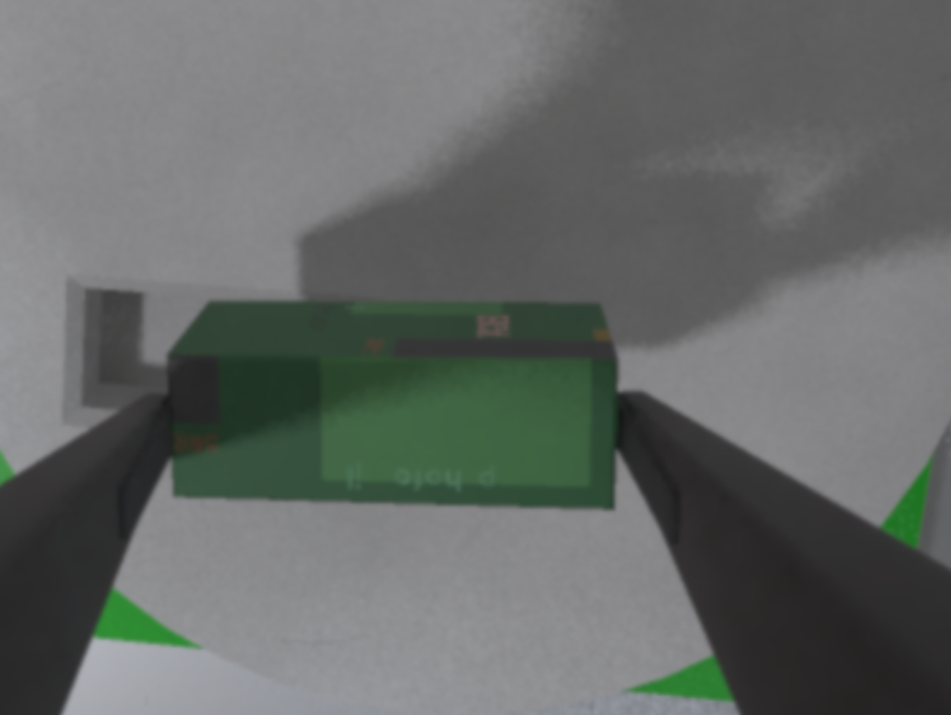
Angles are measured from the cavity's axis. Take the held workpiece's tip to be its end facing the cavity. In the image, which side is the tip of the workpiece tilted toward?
Right

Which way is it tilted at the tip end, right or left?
right

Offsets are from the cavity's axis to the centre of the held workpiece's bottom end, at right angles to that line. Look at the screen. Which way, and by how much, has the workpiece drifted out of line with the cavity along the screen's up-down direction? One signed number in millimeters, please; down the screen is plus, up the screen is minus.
-5.4 mm

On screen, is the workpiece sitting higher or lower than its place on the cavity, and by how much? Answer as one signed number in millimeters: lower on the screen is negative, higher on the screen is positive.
+5.4 mm

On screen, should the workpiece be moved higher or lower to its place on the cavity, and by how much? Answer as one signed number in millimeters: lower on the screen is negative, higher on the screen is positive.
-5.4 mm

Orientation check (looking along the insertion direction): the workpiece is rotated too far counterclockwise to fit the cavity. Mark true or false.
True

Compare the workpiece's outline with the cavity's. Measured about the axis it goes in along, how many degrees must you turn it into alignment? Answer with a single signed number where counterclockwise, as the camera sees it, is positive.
-5 degrees

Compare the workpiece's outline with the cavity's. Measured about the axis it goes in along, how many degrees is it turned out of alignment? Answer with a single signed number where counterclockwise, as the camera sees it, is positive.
+5 degrees

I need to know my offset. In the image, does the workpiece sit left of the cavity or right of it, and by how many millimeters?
Right of it, 18.4 mm
